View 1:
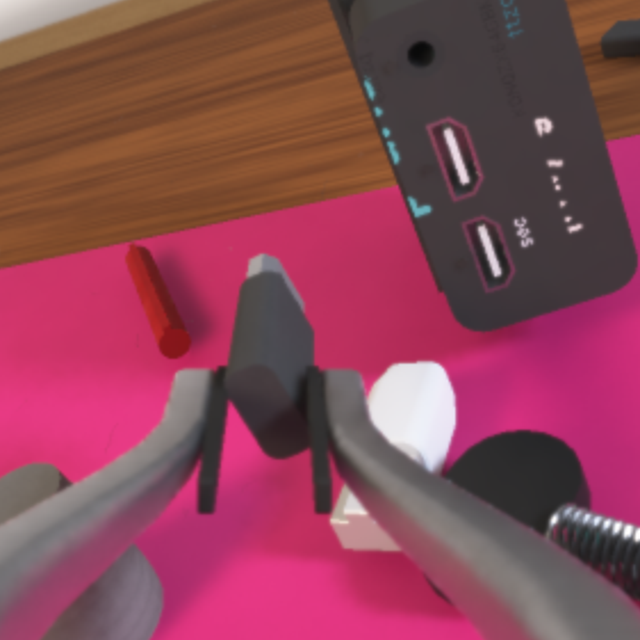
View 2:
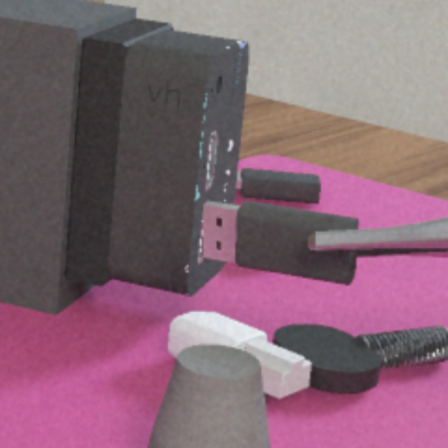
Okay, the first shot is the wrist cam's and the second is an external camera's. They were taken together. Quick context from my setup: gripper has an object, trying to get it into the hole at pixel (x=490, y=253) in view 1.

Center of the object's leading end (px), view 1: (279, 285)
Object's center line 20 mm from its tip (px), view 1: (274, 346)
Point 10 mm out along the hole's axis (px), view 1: (501, 280)
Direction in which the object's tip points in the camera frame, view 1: [0.04, -0.36, 0.93]
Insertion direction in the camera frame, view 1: [0.02, -0.39, 0.92]
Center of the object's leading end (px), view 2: (205, 227)
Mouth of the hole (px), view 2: (204, 233)
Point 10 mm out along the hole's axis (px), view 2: (239, 240)
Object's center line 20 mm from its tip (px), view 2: (284, 240)
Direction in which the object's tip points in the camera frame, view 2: [-0.92, -0.14, 0.38]
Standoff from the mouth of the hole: 11.7 mm
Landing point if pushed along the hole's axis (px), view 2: (160, 218)
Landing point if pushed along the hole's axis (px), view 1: (281, 253)
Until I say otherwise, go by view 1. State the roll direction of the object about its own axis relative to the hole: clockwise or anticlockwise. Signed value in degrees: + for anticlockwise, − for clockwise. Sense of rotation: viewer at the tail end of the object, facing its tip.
+7
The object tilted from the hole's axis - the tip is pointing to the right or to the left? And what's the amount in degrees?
1° right
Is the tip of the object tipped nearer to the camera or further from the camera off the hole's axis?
Further
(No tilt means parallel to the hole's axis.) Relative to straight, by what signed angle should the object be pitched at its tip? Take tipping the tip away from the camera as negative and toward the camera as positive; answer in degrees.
+2°
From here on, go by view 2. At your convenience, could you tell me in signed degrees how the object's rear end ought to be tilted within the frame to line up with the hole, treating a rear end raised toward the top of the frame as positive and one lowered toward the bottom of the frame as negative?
-2°
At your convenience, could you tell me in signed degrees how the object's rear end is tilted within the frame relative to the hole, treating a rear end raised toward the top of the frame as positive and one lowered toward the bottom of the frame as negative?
+2°
